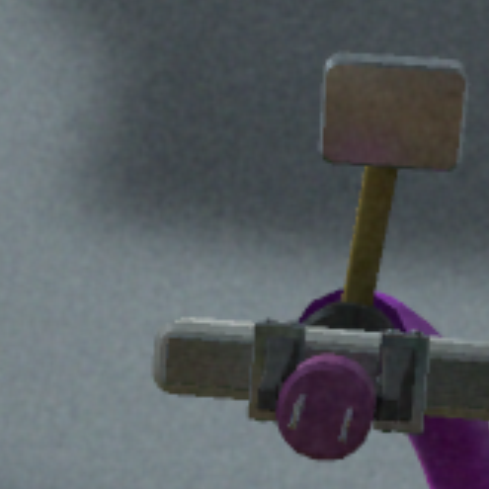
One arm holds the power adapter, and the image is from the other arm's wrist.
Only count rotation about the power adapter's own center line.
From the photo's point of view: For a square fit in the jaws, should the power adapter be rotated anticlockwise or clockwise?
anticlockwise
